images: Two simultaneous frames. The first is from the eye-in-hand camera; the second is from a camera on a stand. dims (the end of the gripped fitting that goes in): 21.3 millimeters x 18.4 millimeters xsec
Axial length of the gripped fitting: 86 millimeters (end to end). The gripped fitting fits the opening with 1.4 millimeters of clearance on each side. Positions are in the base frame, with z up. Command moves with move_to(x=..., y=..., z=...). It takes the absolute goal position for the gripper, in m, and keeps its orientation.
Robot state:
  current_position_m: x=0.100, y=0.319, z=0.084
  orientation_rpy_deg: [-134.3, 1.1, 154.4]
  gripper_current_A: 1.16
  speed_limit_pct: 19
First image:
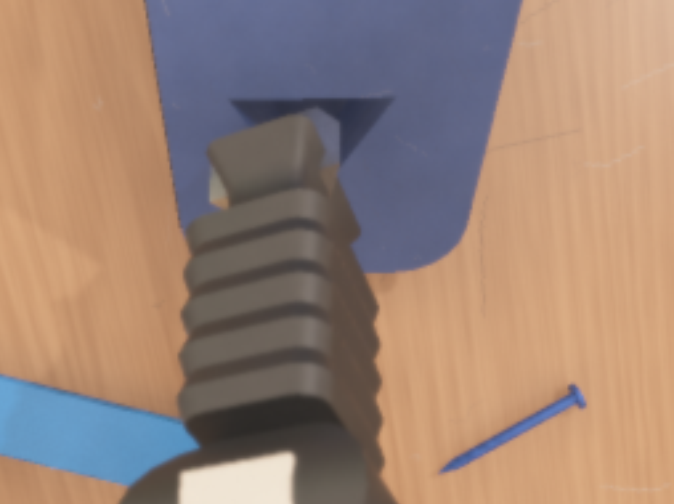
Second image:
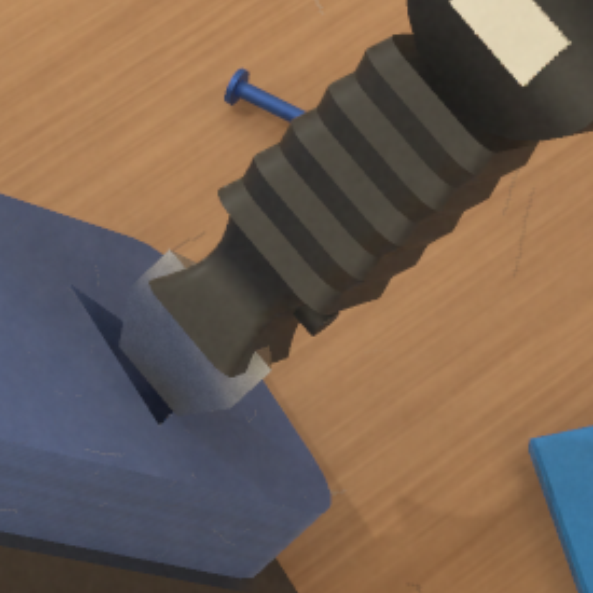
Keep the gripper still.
move_to(x=0.100, y=0.319, z=0.084)
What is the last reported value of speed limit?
19%
